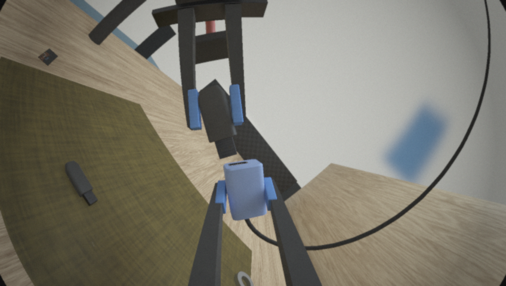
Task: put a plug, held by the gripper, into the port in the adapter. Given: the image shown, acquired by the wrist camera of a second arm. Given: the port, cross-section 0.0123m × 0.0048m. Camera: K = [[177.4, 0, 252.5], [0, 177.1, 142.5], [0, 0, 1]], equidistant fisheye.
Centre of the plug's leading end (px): (228, 156)
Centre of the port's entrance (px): (238, 163)
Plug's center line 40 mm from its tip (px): (211, 98)
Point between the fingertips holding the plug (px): (217, 126)
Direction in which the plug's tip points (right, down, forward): [0.27, 0.96, 0.09]
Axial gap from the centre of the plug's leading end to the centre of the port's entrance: 9 mm
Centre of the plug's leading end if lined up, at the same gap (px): (236, 152)
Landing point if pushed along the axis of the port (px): (230, 168)

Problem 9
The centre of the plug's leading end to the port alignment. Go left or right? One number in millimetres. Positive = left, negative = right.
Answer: -6

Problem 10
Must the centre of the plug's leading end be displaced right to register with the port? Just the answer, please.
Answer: Yes

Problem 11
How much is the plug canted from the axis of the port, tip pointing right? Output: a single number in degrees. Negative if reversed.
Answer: 10

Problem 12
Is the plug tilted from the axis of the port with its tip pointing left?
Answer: No

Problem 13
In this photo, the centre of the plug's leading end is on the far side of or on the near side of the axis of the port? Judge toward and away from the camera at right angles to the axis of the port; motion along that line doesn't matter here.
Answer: Near side

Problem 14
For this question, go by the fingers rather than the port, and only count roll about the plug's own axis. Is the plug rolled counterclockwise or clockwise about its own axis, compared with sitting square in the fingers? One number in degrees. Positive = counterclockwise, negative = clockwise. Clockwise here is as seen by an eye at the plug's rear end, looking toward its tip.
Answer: 0
